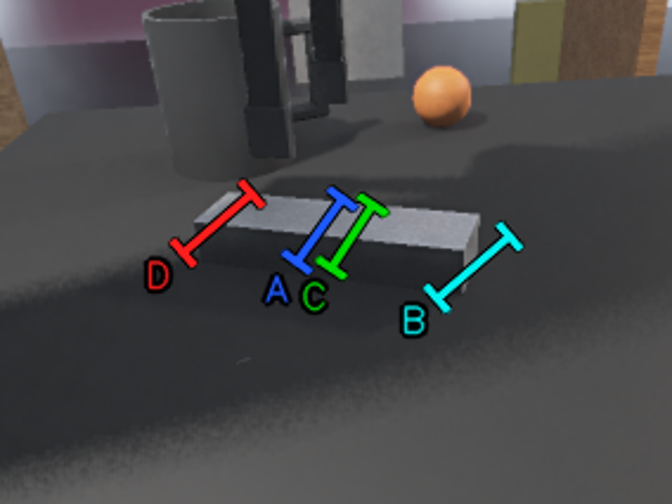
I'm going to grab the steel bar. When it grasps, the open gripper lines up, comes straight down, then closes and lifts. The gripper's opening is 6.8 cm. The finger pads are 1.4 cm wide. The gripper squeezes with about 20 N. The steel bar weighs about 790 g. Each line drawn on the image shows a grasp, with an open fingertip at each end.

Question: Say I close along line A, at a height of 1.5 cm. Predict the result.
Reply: It's held firmly, and lifts cleanly.
